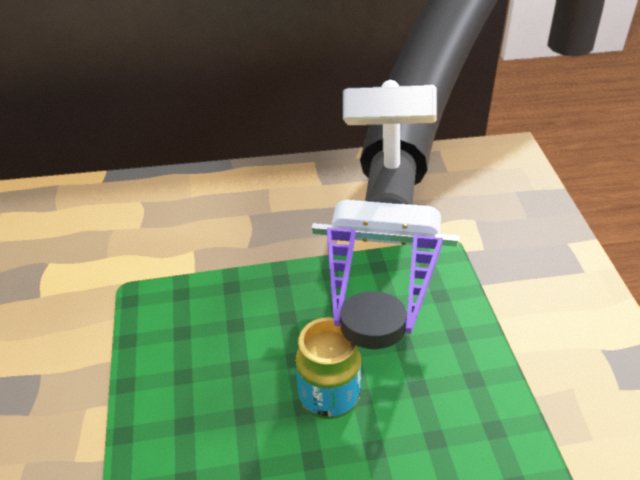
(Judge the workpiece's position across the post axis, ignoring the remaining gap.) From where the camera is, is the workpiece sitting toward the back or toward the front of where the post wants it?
back
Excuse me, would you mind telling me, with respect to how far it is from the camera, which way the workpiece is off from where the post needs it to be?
Too far from the camera
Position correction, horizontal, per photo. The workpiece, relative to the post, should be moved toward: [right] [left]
Left
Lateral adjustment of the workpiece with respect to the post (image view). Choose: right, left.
Left
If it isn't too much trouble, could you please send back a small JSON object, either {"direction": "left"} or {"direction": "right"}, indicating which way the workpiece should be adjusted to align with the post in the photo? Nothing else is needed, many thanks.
{"direction": "left"}
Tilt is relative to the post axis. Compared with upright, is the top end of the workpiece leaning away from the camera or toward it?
away
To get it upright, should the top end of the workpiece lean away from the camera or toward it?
toward
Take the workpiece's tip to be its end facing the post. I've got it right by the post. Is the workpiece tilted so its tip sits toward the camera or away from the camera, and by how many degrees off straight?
Tip toward the camera, 7.4°
